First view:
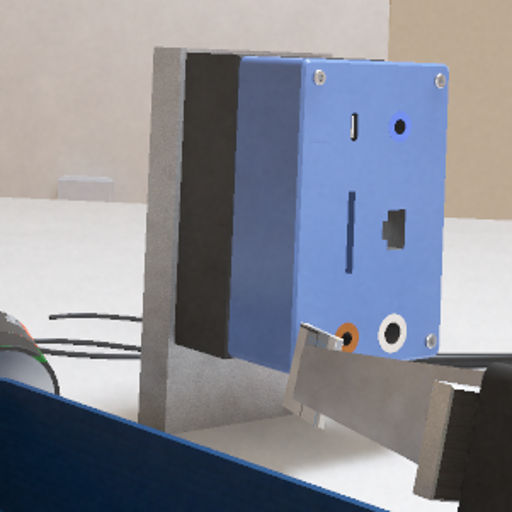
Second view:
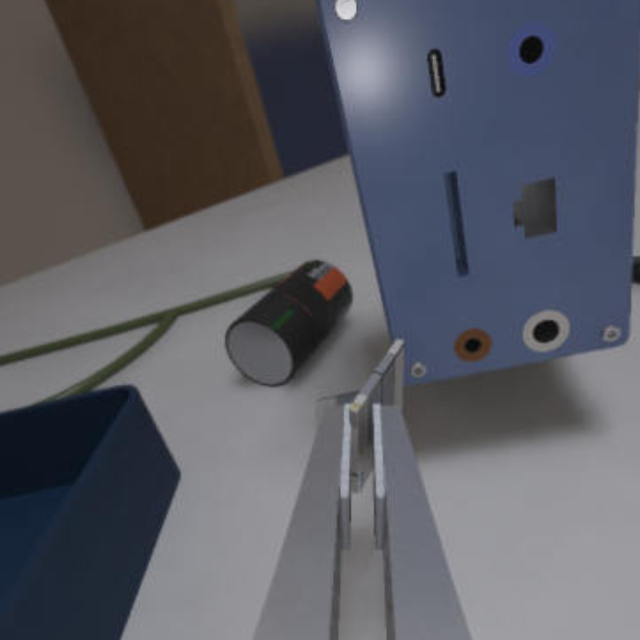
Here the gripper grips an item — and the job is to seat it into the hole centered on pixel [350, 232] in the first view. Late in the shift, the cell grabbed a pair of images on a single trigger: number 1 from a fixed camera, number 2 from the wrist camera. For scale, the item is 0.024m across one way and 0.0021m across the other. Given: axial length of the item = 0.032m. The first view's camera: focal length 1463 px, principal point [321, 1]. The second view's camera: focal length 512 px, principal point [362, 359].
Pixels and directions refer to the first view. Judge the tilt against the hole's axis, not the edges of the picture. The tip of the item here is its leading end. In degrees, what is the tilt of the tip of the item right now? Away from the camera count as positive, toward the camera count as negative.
+22°

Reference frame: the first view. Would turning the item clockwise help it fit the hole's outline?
No.

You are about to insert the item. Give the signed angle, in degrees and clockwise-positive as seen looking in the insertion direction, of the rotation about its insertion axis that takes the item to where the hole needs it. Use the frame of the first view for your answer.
-13°

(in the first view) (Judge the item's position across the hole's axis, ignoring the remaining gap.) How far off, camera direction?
11 mm too close to the camera.

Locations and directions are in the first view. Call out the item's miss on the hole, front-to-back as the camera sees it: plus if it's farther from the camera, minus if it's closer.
-11 mm
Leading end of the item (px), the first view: [294, 364]
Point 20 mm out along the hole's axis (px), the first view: [395, 240]
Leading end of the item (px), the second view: [399, 378]
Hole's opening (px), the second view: [457, 227]
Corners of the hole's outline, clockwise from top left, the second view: [443, 173], [455, 170], [469, 275], [458, 277]
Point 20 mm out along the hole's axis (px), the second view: [473, 254]
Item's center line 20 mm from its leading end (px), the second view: [373, 422]
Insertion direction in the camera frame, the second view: [0.00, -0.49, 0.87]
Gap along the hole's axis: 1 mm
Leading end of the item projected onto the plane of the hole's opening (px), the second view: [399, 376]
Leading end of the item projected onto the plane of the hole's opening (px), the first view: [292, 363]

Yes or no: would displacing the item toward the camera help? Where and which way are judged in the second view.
Yes

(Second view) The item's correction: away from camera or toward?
Toward the camera.
